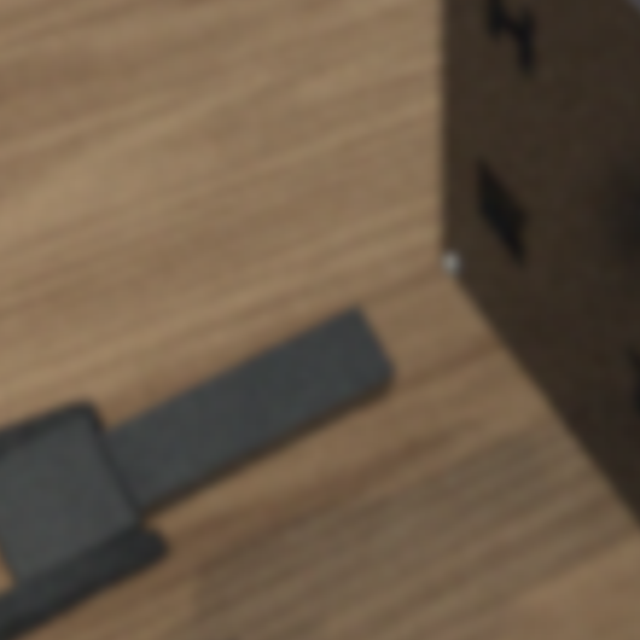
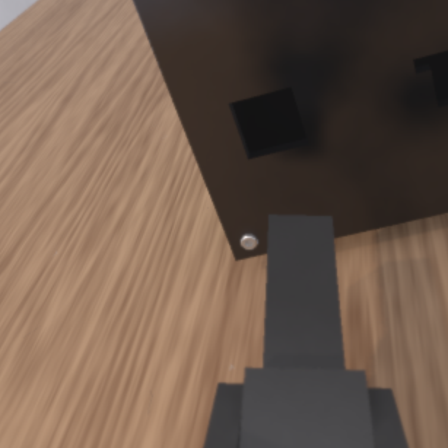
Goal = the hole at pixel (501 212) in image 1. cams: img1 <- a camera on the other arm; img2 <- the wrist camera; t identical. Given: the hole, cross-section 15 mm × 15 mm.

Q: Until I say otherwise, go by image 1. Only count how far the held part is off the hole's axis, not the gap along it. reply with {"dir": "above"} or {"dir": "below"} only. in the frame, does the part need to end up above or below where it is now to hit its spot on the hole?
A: {"dir": "above"}
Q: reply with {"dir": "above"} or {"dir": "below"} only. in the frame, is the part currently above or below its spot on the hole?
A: {"dir": "below"}
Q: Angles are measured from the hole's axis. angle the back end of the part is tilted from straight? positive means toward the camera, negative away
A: -1.6°
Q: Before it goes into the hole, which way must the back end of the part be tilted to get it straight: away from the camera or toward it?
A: The back end must be tilted 1.6° toward the camera.
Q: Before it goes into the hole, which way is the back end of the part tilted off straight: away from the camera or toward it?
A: The back end is tilted 1.6° away from the camera.
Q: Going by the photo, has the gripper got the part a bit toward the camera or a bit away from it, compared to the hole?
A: A bit away from the camera, 12 mm.
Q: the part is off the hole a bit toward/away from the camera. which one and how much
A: away, 12 mm
